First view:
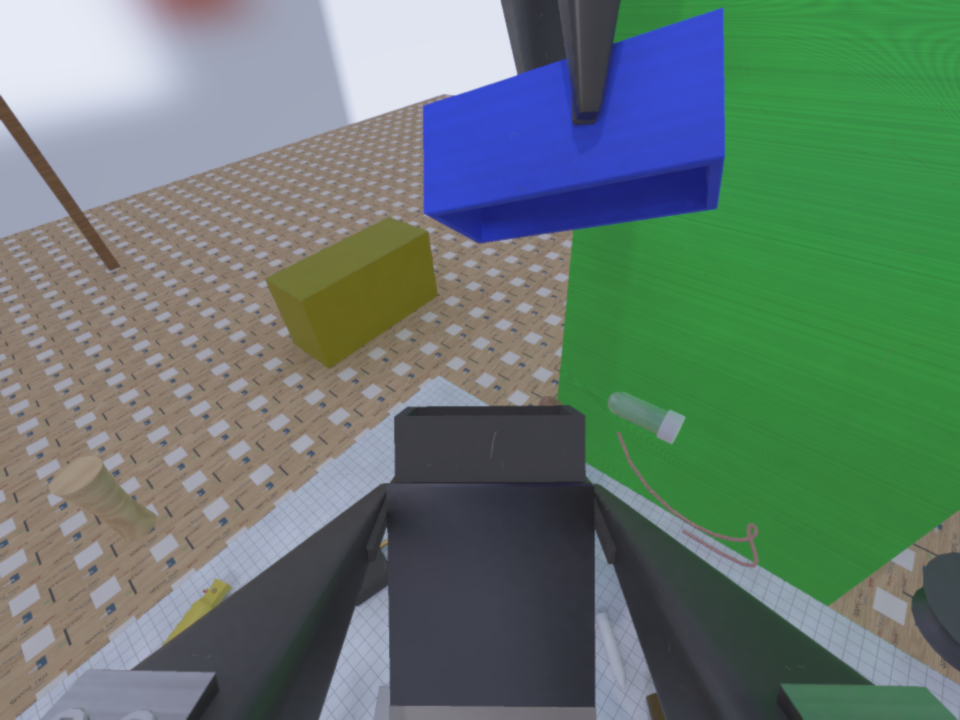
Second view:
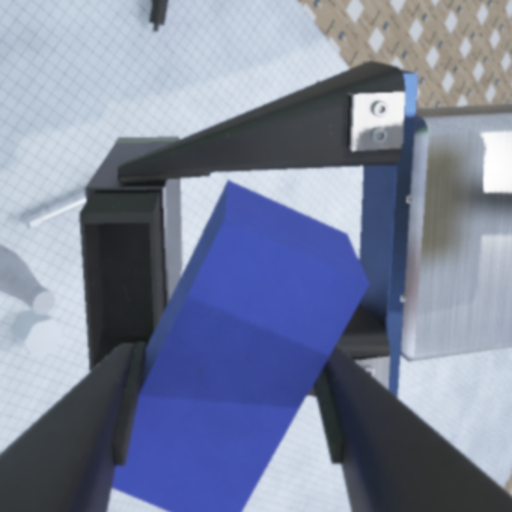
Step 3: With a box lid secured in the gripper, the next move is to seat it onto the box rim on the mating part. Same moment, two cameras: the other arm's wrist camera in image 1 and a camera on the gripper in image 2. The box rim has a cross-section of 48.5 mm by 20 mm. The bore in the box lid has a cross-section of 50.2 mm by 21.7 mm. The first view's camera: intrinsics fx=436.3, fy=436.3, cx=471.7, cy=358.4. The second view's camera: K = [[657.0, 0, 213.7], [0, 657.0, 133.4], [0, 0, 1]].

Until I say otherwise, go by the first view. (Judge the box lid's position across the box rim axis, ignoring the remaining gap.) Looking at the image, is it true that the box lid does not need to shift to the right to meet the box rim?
Yes
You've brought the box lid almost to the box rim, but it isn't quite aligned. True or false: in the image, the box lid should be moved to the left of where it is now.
True
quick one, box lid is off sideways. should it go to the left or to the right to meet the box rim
to the left
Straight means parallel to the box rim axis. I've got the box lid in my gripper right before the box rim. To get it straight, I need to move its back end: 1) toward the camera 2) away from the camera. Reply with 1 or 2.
1
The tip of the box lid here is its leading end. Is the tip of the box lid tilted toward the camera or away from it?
toward
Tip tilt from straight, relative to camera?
2° toward the camera.
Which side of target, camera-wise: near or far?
Near.
